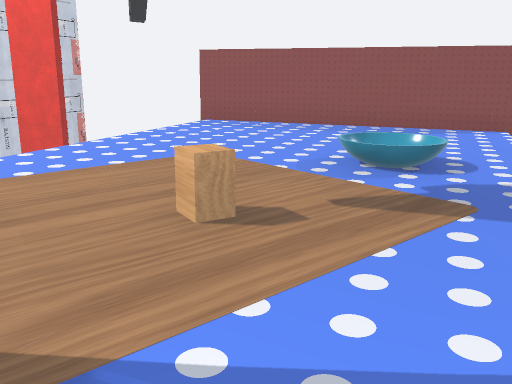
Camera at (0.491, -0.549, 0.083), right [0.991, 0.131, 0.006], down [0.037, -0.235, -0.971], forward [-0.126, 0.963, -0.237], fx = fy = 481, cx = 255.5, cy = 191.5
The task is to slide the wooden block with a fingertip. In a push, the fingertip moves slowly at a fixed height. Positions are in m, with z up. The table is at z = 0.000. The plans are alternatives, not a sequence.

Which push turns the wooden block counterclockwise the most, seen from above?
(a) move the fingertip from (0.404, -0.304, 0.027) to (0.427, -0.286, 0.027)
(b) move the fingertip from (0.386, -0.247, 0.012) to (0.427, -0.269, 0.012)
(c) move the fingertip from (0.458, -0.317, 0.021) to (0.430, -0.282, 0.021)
(a)
